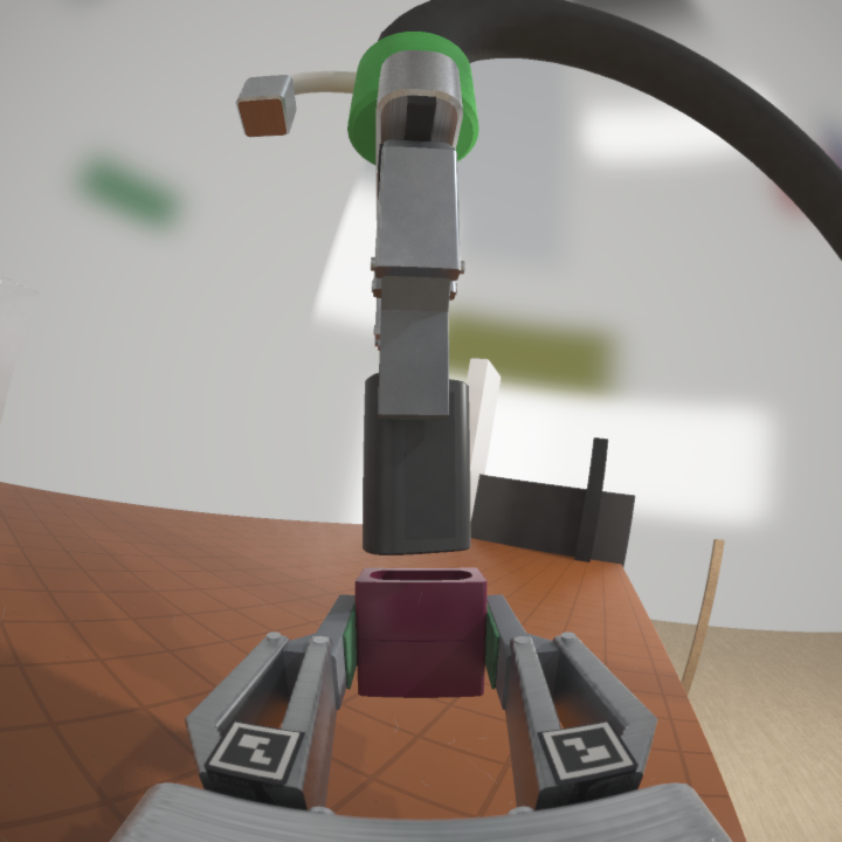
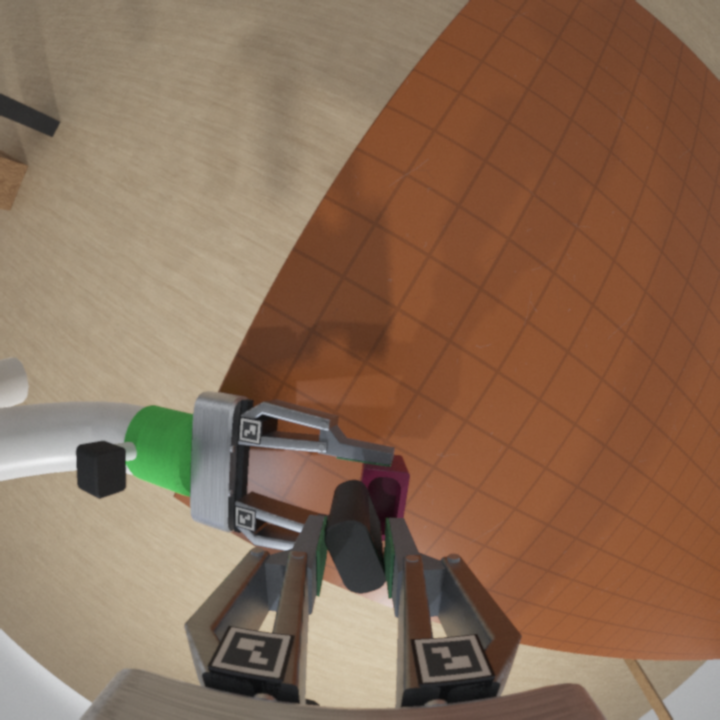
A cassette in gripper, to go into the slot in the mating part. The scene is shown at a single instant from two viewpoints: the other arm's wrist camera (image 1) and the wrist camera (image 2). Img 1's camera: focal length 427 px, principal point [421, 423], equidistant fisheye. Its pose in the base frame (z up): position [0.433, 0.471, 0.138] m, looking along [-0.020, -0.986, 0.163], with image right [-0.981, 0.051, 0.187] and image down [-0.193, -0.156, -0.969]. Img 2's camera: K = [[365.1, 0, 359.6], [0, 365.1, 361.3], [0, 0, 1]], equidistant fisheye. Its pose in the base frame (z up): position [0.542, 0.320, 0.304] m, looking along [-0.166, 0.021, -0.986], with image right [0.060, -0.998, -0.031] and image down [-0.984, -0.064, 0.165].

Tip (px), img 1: [417, 550]
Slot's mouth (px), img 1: [421, 574]
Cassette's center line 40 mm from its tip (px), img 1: [417, 438]
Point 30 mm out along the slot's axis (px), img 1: [421, 499]
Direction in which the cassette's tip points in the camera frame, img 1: [0.00, 0.99, -0.17]
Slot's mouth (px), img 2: [382, 506]
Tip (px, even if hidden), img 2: [357, 509]
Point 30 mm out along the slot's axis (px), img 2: [384, 526]
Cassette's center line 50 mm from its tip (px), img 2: [356, 548]
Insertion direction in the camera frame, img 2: [0.02, 0.02, 1.00]
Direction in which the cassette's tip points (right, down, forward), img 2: [0.00, 0.02, 1.00]
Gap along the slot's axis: 12 mm
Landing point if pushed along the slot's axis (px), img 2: [358, 502]
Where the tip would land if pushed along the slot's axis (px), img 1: [417, 583]
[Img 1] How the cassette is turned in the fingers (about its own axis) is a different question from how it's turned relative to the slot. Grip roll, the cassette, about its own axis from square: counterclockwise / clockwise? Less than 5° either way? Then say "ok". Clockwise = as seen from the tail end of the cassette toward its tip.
Counterclockwise
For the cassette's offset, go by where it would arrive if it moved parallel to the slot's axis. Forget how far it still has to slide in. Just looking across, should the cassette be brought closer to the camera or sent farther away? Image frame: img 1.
farther away
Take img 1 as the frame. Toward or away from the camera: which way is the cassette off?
Toward the camera
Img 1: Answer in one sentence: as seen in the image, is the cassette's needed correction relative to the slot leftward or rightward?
Its needed correction is rightward.
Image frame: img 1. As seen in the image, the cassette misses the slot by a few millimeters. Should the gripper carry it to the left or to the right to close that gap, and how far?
To the right, 1 mm
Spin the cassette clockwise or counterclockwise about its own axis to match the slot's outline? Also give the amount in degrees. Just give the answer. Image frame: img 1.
Clockwise, 26.3°
